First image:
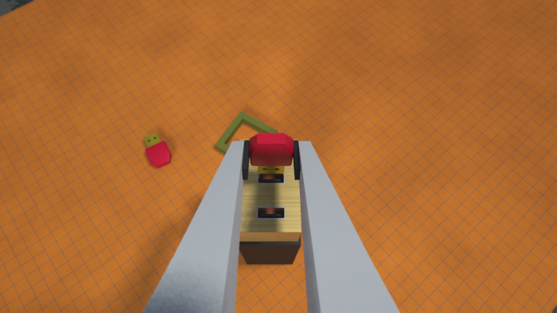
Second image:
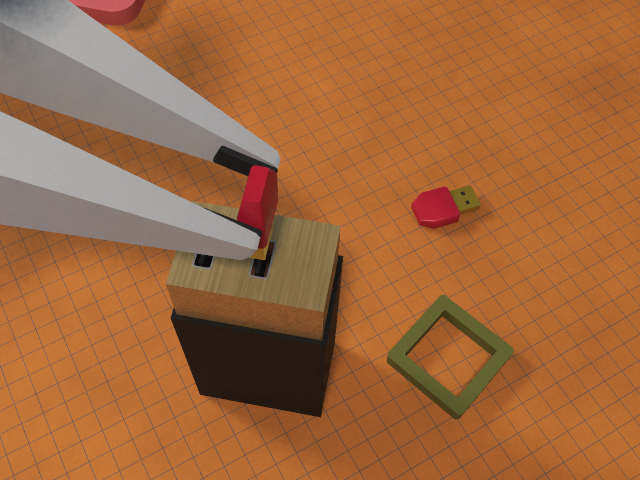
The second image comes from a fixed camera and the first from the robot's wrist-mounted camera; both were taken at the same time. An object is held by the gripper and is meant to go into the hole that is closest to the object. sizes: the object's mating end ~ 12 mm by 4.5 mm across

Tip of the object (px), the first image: [270, 169]
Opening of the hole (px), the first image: [271, 178]
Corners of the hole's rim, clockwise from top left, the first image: [258, 173], [283, 173], [283, 182], [258, 182]
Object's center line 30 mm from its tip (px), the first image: [271, 139]
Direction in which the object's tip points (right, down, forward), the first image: [-0.01, 0.41, 0.91]
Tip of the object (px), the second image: [261, 241]
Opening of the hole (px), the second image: [262, 258]
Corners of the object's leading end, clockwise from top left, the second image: [258, 223], [273, 225], [265, 260], [249, 258]
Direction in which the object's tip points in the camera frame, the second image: [-0.02, 0.49, 0.87]
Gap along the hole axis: 10.5 mm
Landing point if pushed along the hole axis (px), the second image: [263, 258]
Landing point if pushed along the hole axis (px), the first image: [270, 177]
